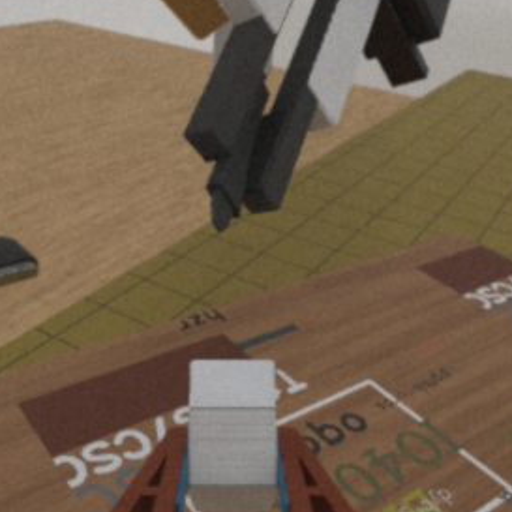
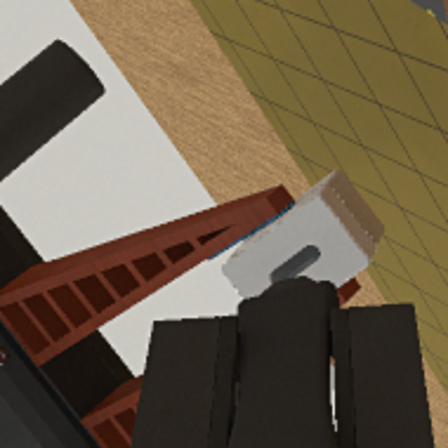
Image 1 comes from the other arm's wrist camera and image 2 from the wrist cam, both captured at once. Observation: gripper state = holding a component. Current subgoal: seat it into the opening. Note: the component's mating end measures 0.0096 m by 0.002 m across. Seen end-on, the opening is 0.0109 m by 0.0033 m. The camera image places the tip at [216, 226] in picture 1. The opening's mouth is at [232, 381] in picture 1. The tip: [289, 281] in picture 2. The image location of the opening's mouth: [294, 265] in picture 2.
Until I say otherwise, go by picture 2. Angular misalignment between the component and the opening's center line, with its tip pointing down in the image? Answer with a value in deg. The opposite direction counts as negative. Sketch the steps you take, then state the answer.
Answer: Tip at [289, 281]
30 mm back along its center line: [285, 380]
If it were straight, that would be at [242, 354]
The difference has a component of 26.9 px down in the image
At about 8.03 px/mm, that's 26.9 / 8.03 = 3.3 mm
Its back end leans asin(3.3 / 30) = 6° that way, so its tip points up in the image
Answer: -6
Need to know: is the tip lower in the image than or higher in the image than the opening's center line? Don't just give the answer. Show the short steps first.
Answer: Tip at [289, 281], opening at [294, 265]
Gap along the axis ≈ 48.2 mm
Pushed straight in, it lands at [340, 204]
Its miss has a component of 62.2 px up in the image
Scale that way ≈ 5.4 px/mm
Offset = 62.2 / 5.4 = 11.5 mm
Answer: higher
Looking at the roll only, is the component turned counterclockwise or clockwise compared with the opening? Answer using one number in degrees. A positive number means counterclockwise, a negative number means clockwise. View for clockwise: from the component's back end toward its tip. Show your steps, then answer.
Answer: Across its tip, its midline runs from [272, 285] to [306, 277]
Matched to the opening, that would run from [275, 292] to [303, 271]
So it's rolled about 25° clockwise
Answer: -25
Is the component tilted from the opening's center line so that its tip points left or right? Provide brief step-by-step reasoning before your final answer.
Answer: Tip at [289, 281]
30 mm back along its center line: [285, 380]
If it were straight, that would be at [242, 354]
The difference has a component of 41.6 px right
At about 8.21 px/mm, that's 41.6 / 8.21 = 5.1 mm
Its back end leans asin(5.1 / 30) = 10° that way, so its tip points left
Answer: left
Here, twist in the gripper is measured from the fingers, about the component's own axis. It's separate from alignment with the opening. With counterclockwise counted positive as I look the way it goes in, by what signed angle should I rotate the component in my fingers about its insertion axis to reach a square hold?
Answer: -10°
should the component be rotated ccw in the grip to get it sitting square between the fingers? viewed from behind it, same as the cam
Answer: no
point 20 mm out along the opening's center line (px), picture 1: [232, 296]
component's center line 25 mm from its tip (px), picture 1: [235, 157]
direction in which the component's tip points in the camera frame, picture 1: [-0.19, 0.84, -0.50]
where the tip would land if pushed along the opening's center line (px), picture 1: [214, 404]
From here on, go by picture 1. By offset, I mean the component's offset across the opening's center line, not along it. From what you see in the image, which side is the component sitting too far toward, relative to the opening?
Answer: The left
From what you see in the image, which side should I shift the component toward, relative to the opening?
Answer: The right
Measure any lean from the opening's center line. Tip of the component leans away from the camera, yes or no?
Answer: No
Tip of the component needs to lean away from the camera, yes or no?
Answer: Yes
